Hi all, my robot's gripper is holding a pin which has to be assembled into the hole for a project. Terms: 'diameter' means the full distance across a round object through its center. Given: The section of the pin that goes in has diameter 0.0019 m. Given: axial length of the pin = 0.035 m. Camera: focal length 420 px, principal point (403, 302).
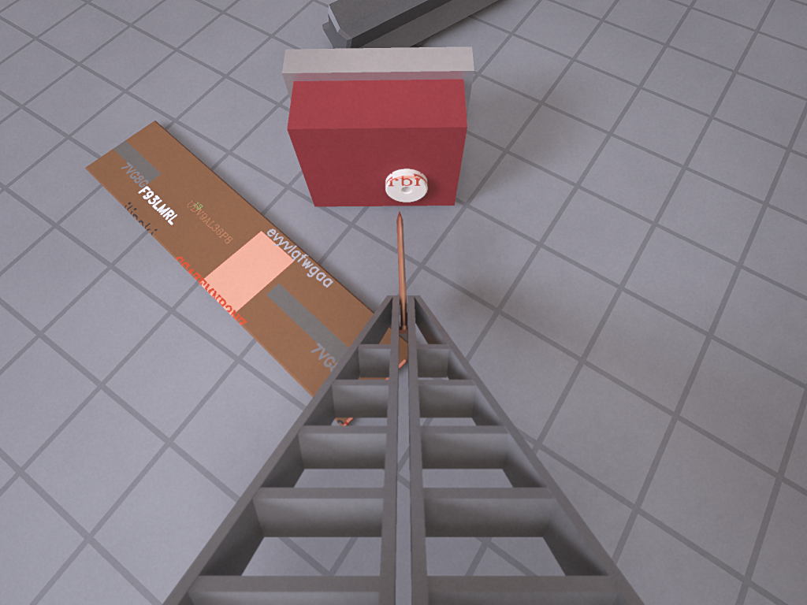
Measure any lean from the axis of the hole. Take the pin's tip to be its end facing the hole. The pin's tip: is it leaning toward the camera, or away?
toward
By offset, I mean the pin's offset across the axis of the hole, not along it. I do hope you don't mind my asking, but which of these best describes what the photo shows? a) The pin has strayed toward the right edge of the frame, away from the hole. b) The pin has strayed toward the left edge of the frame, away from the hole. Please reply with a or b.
b
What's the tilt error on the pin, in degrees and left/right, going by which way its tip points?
2° left
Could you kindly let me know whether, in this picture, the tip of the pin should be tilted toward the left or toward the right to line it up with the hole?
The tip should be tilted toward the right.
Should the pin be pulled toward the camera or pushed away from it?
pushed
